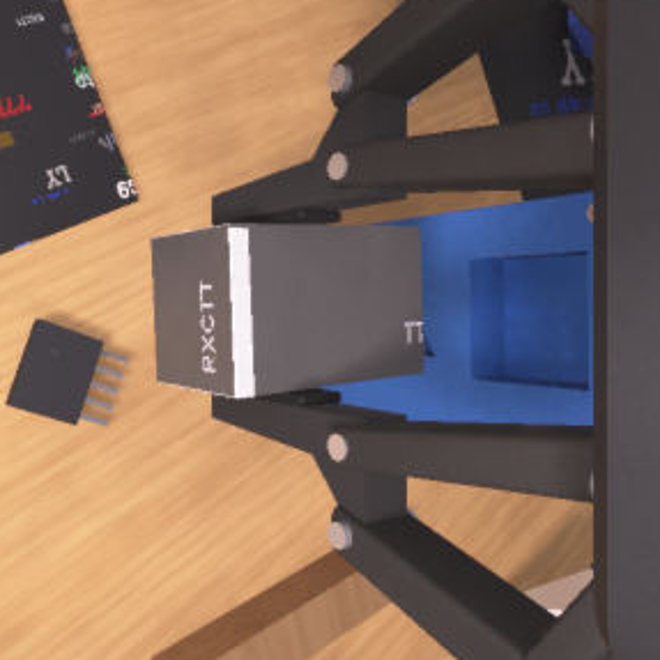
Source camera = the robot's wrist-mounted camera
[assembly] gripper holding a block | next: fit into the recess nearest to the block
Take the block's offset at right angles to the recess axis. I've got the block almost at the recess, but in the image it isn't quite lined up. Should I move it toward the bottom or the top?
bottom

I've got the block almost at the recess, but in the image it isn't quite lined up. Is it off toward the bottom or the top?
top

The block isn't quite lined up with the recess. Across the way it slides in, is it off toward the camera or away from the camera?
away

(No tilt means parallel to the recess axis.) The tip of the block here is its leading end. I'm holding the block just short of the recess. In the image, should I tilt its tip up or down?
Down
